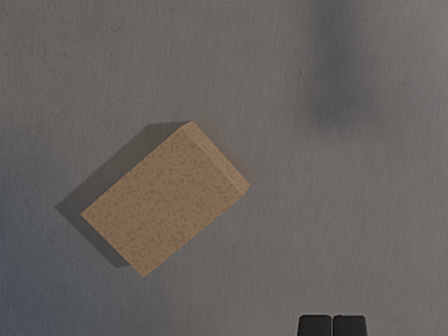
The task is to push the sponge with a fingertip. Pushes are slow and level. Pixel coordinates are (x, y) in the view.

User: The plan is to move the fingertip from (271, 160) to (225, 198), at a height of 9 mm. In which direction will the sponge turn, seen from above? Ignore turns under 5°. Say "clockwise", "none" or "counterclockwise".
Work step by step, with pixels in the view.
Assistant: In the view, it goes mostly left.
The center of mass is at (168, 198).
The push's line passes below the center of mass.
Pushing left, below the center of mass, turns it clockwise.
Answer: clockwise
